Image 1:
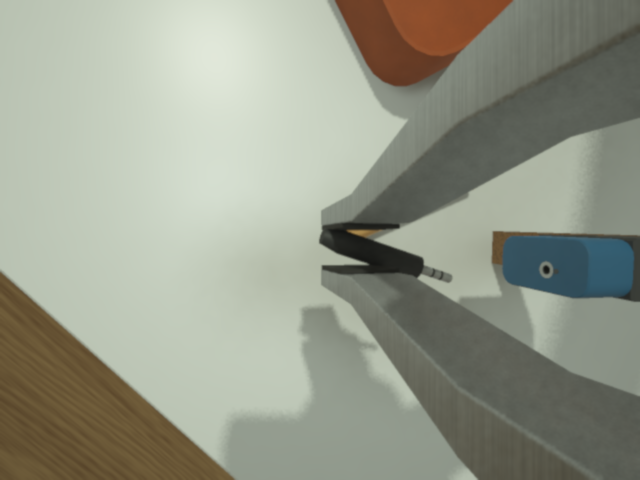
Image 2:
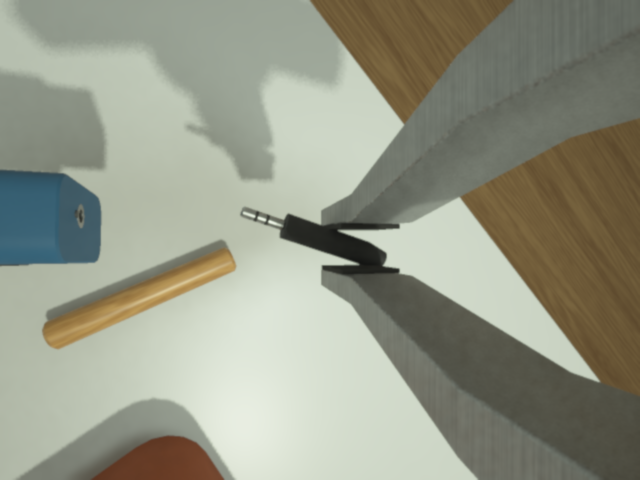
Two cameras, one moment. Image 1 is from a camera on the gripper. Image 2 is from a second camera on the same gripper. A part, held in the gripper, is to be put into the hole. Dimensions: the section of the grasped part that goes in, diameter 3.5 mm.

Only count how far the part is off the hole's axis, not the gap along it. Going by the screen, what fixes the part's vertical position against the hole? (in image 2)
Bring it lower
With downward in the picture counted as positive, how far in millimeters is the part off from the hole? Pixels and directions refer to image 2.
-2.8 mm
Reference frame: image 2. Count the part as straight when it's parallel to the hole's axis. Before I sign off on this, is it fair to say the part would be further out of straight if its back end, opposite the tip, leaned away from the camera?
No
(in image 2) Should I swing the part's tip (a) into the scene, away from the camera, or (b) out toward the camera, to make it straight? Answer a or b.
b
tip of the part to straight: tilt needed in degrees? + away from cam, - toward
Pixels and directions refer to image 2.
-3°
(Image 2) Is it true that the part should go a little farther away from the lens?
Yes
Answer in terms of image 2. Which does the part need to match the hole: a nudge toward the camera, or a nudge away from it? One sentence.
It needs a nudge away from the camera.
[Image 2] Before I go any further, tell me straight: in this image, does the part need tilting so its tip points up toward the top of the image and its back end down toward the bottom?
No
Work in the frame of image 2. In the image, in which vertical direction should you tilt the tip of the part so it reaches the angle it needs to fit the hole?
Down
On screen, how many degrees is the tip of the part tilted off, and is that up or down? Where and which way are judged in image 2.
17°, up
